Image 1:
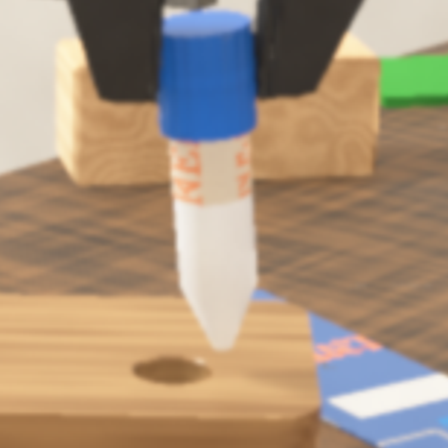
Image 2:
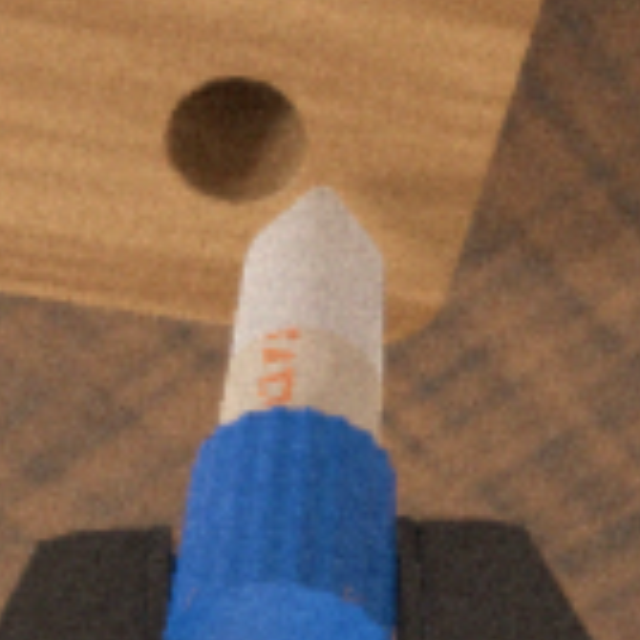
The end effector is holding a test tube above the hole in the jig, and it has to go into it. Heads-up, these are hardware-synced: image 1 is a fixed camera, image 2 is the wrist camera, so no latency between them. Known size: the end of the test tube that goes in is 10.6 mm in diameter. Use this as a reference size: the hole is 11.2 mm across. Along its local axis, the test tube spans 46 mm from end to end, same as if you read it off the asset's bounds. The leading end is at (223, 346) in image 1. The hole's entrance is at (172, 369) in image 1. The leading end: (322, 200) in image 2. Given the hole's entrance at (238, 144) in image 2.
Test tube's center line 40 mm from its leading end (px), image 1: (204, 67)
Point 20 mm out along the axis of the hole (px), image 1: (175, 233)
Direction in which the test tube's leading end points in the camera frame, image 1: [0.09, 0.92, 0.39]
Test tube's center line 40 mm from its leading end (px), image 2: (285, 578)
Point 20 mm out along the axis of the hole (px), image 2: (238, 293)
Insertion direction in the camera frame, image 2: [-0.06, -0.72, 0.70]
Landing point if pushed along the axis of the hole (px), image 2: (319, 173)
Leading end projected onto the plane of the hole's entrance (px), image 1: (222, 374)
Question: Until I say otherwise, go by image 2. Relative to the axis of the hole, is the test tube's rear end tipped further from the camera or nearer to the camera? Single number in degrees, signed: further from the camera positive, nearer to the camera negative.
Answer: 1
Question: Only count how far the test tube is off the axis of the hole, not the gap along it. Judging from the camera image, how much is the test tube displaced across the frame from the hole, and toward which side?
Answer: 6.5 mm toward the right
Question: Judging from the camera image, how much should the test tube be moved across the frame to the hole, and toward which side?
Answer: 6.5 mm toward the left
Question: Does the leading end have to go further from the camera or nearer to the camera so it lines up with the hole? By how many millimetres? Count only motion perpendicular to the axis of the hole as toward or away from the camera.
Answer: Nearer, 2.8 mm
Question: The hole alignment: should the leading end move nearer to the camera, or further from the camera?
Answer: Nearer
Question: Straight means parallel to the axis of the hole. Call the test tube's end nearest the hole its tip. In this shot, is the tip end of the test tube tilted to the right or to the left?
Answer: It's tilted to the right.
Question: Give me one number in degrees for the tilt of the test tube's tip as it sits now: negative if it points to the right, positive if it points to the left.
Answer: -6°
